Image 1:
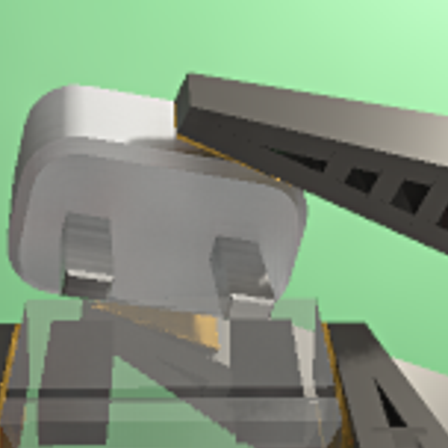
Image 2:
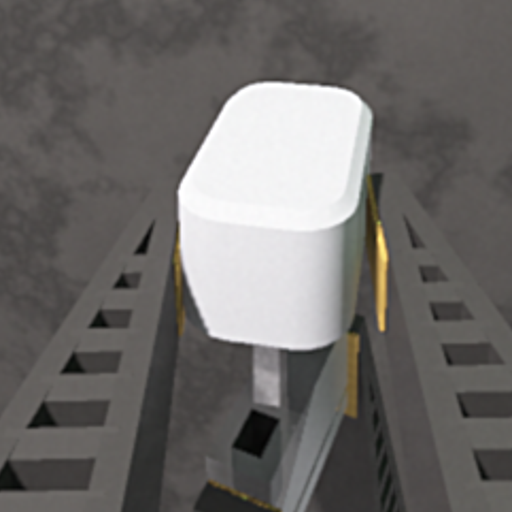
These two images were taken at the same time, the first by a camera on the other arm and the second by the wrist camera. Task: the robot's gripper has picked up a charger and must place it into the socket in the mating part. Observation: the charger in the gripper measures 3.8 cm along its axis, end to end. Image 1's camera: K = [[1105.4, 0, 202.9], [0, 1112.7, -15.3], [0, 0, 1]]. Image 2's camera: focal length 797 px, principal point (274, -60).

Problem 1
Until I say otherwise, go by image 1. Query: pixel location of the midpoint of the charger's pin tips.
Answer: (169, 300)

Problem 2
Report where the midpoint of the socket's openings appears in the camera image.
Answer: (171, 338)

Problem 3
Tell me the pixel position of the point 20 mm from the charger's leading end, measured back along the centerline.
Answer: (157, 222)

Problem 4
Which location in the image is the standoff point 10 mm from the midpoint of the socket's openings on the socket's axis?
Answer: (171, 292)

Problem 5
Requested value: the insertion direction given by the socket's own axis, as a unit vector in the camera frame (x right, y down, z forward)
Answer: [0.03, 0.30, -0.95]

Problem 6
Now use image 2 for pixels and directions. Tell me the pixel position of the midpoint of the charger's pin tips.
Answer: (283, 340)

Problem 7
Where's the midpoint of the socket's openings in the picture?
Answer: (283, 379)

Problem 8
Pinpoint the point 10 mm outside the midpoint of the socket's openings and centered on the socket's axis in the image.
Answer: (281, 333)

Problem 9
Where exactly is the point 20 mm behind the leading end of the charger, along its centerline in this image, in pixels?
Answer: (283, 236)

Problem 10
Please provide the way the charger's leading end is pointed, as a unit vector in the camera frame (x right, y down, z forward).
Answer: [0.00, 0.97, 0.24]

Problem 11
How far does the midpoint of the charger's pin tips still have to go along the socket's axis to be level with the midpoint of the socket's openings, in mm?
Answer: 8.3 mm

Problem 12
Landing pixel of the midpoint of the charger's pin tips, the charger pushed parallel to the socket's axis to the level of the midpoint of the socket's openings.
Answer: (284, 378)

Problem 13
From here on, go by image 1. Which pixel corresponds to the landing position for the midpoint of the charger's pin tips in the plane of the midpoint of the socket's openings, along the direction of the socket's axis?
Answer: (169, 339)

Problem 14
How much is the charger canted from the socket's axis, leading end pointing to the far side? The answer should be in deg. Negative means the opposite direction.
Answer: 0

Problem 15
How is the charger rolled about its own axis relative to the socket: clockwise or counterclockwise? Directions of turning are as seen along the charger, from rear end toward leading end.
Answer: Counterclockwise

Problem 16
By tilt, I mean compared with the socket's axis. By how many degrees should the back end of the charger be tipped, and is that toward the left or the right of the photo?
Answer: 5°, toward the right.

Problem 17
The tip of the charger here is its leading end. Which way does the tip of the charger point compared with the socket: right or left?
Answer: Right

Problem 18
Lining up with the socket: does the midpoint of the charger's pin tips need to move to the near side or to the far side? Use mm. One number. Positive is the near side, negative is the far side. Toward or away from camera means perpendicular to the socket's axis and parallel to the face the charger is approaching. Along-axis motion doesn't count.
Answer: 0.1

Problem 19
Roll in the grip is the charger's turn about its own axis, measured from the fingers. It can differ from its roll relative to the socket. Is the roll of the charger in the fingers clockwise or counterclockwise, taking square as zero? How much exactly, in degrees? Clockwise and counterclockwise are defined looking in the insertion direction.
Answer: 11° clockwise
